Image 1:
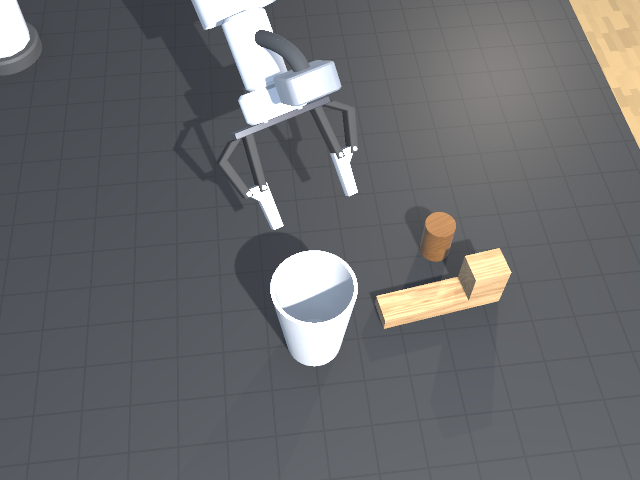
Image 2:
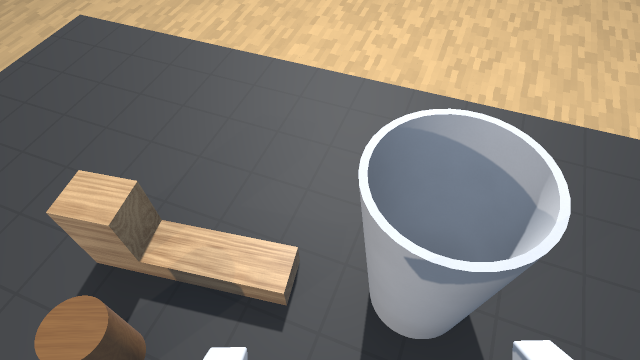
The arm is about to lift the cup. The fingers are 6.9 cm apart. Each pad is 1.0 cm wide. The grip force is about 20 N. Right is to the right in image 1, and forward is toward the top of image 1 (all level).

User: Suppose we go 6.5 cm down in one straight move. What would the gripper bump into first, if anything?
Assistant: Nothing
